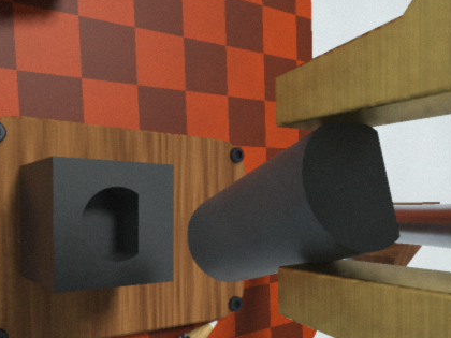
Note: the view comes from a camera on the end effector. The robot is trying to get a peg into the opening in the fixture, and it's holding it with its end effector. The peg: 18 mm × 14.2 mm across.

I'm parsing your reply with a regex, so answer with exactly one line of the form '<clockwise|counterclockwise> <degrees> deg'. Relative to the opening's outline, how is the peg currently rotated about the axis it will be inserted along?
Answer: counterclockwise 2 deg
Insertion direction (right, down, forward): [-0.59, -0.04, 0.81]
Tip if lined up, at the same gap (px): (186, 229)
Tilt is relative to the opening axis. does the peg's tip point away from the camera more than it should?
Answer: yes
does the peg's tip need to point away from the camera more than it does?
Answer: no
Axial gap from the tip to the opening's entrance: 33 mm
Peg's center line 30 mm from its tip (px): (317, 201)
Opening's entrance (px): (118, 224)
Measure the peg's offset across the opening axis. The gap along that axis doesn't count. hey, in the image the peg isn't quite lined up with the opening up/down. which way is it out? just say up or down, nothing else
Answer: down
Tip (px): (228, 238)
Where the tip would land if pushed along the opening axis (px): (154, 231)
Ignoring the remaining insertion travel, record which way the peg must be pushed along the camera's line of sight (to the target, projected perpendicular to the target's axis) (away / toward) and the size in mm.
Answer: Toward, 10 mm
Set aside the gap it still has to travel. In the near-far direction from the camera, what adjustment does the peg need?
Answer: Move it nearer the camera.
